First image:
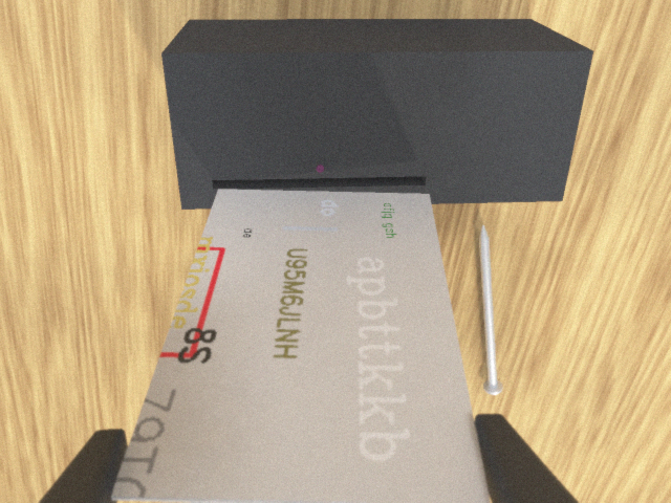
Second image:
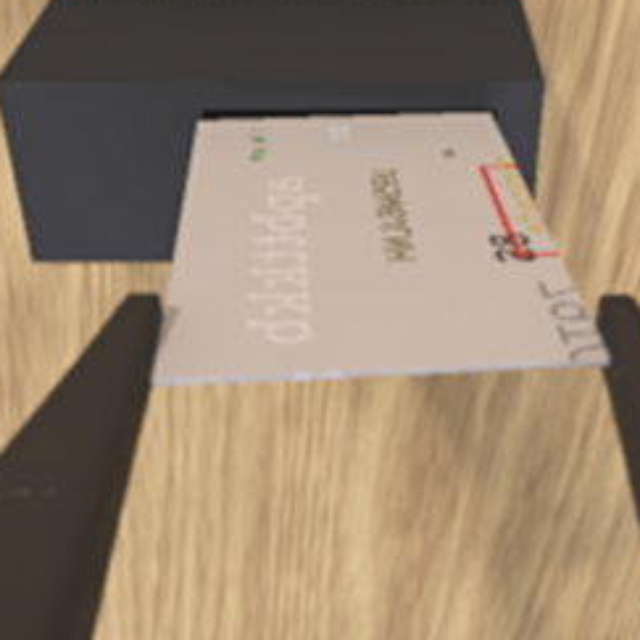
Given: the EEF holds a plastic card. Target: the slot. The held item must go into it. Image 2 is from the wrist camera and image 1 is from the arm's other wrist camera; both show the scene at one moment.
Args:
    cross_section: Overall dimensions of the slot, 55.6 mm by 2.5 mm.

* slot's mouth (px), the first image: (320, 182)
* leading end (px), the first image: (323, 192)
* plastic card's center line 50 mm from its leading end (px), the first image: (313, 328)
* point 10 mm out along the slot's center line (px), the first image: (321, 199)
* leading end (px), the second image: (345, 119)
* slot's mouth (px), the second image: (349, 115)
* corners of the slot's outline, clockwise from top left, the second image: (202, 109), (497, 109), (496, 121), (203, 121)
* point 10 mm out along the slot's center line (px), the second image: (348, 140)
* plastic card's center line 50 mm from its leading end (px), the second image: (363, 238)
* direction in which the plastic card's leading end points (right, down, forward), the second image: [-0.08, -0.47, 0.88]
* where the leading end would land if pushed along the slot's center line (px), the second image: (345, 110)
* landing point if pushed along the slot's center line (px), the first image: (323, 186)
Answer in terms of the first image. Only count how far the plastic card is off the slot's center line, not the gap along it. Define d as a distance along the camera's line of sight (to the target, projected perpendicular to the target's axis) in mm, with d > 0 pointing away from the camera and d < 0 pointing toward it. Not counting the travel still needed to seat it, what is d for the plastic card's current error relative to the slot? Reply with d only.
1.2
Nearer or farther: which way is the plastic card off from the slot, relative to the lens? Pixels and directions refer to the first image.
Farther
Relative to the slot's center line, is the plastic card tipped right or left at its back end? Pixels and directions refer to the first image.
left
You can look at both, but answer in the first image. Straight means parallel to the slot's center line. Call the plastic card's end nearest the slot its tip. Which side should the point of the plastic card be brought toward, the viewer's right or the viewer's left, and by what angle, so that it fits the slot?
The viewer's left, 5°
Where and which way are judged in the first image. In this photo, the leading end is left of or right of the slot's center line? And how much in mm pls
right, 0.6 mm
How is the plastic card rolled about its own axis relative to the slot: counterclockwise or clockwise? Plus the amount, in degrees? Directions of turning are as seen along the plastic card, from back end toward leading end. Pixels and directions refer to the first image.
0°
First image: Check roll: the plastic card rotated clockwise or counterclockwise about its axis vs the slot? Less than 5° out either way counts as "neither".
neither
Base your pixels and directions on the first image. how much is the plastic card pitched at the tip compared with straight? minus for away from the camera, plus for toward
+6°
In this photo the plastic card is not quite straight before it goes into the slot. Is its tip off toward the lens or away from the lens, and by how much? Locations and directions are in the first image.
Toward the lens, 6°
